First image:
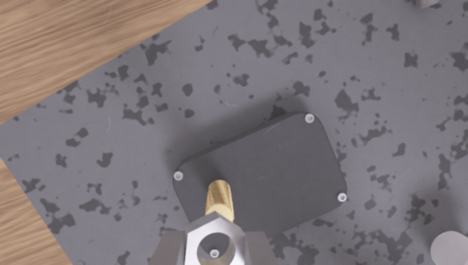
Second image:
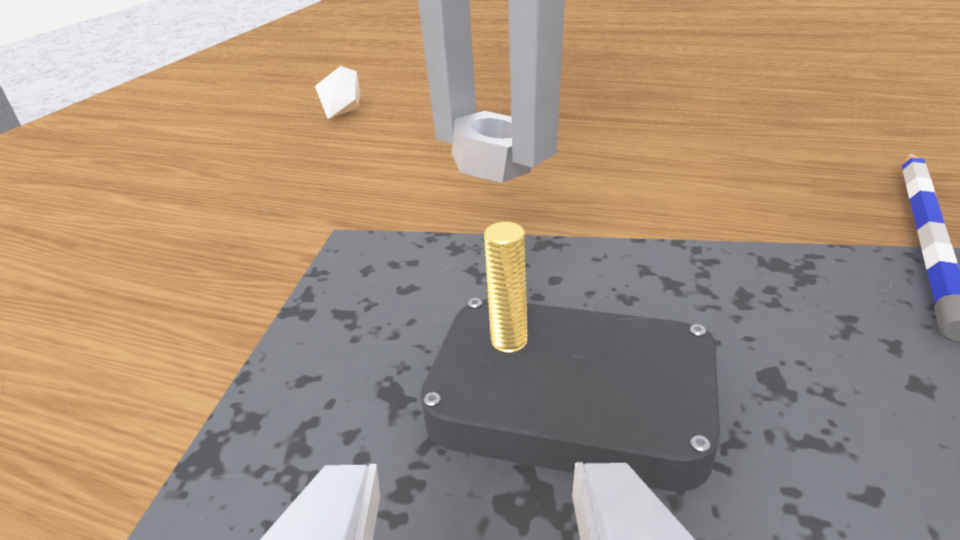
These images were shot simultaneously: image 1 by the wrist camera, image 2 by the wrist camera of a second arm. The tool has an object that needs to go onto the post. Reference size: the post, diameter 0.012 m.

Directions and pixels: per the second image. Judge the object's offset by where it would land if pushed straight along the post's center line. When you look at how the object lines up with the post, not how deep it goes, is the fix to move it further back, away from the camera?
No
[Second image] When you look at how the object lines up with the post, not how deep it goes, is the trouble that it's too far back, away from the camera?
Yes
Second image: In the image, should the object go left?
No
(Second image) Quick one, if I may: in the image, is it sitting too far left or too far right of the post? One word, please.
left
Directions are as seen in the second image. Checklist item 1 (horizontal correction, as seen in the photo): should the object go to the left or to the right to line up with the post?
Right
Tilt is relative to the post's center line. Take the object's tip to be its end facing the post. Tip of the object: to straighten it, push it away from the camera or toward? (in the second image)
Toward
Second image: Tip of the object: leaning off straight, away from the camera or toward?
Away
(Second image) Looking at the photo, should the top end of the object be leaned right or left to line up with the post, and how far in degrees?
Left, 10°
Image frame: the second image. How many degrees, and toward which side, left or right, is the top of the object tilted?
10 degrees, right
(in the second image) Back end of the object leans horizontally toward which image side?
Right
